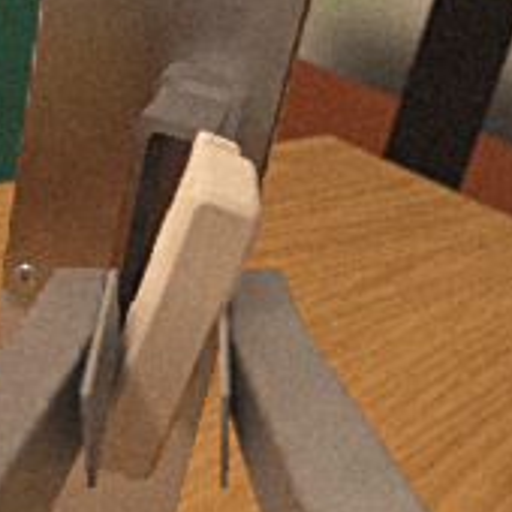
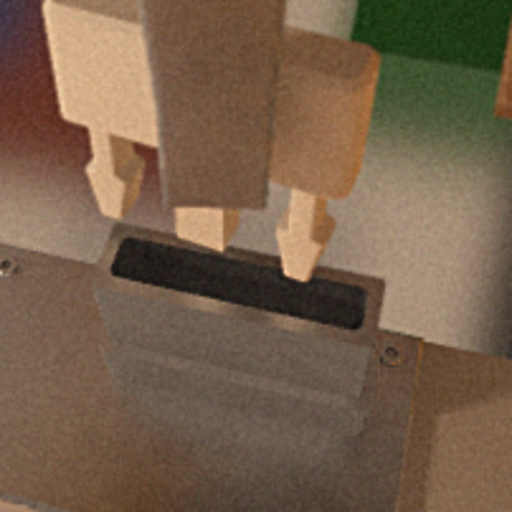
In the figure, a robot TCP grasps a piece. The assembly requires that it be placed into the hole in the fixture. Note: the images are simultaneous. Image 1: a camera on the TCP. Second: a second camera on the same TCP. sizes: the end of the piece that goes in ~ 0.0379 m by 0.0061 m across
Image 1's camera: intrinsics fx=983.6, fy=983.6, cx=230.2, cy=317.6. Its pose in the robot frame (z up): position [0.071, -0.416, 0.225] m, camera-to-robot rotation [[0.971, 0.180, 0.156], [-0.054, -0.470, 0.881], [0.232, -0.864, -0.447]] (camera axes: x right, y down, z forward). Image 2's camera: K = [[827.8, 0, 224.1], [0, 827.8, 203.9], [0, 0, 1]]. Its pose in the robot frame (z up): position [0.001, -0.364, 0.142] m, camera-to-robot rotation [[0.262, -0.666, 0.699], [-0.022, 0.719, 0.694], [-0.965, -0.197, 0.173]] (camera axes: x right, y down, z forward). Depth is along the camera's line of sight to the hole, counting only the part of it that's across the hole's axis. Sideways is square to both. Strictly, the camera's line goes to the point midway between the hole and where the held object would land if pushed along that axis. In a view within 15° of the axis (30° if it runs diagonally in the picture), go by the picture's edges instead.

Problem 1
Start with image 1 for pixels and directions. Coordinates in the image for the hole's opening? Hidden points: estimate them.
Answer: (148, 249)
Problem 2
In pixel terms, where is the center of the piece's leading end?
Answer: (179, 234)
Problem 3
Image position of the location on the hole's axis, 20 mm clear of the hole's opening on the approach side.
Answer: (119, 299)
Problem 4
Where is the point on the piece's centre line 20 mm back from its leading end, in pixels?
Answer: (174, 289)
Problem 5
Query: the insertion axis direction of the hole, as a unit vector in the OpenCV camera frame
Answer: [0.14, -0.43, 0.89]
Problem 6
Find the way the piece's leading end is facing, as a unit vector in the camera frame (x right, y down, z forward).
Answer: [-0.01, -0.46, 0.89]
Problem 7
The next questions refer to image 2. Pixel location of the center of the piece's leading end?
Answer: (208, 232)
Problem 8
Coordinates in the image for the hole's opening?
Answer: (237, 281)
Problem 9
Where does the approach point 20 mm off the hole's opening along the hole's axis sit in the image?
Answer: (234, 206)
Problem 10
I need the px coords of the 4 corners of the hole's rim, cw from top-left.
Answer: (123, 235), (370, 288), (361, 332), (107, 275)
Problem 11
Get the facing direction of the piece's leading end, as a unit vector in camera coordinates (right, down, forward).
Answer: [-0.01, 0.69, 0.72]
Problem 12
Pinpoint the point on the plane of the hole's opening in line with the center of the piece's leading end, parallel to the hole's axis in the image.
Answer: (209, 247)
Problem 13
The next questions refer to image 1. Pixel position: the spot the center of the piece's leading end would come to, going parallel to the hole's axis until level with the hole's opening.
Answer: (184, 225)
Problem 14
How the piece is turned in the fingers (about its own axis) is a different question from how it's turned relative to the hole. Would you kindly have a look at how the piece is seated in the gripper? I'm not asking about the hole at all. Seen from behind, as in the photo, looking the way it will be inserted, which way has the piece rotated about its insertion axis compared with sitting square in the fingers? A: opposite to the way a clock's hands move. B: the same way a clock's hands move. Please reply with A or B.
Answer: B
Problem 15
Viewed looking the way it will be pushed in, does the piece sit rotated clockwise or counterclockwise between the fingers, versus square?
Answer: clockwise
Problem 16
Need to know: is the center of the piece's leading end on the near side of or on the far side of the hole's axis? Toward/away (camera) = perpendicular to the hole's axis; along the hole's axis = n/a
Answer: Near side
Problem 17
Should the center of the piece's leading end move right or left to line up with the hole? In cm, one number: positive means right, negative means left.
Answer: -0.32
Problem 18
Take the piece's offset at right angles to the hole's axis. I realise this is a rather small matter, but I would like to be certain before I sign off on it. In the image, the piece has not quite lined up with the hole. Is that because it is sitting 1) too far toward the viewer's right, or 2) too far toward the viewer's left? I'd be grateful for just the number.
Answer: 1
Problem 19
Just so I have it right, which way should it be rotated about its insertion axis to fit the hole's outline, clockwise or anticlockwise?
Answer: Anticlockwise
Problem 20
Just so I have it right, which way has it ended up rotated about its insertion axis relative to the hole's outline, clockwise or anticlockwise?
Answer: Clockwise
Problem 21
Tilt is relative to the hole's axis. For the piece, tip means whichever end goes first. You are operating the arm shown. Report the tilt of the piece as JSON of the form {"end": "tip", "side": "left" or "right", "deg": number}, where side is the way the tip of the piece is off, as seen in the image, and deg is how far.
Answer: {"end": "tip", "side": "left", "deg": 8}
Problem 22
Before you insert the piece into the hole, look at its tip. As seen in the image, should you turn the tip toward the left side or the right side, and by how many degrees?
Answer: The right side, 8 degrees
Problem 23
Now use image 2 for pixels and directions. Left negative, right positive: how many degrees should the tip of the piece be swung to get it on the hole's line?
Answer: 2°
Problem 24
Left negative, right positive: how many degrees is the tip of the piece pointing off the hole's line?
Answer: -2°
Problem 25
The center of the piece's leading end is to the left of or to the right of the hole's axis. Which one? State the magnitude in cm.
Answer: Left, 0.40 cm
